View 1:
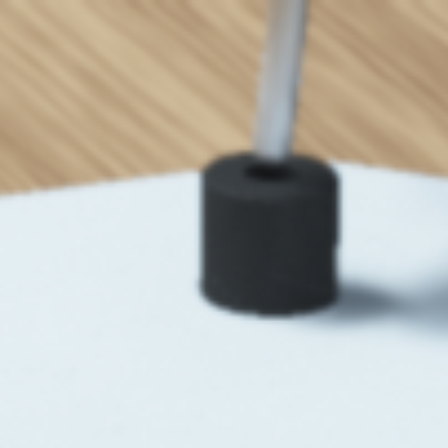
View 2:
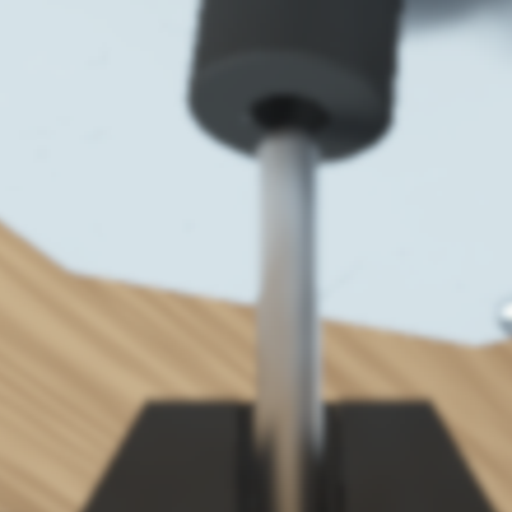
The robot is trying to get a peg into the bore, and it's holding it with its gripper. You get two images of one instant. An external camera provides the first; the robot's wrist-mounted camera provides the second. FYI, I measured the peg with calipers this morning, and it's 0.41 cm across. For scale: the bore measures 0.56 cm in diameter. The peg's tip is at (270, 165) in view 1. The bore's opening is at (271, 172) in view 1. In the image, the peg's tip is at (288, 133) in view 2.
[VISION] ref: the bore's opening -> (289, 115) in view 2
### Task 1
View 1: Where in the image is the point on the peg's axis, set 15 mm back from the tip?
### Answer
(286, 25)
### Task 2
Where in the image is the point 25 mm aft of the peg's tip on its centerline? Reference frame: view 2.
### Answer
(288, 468)
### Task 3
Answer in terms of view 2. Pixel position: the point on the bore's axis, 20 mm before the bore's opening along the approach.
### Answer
(261, 377)
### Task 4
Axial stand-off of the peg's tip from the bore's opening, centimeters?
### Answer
0.11 cm
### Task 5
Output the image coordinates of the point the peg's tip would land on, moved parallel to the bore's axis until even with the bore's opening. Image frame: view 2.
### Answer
(289, 120)
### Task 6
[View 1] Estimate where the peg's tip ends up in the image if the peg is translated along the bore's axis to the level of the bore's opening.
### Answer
(270, 174)
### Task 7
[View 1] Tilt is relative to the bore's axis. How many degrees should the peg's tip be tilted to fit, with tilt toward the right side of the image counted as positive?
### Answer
5°
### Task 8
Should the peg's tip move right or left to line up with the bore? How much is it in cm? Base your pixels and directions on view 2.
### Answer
Left, 0.01 cm
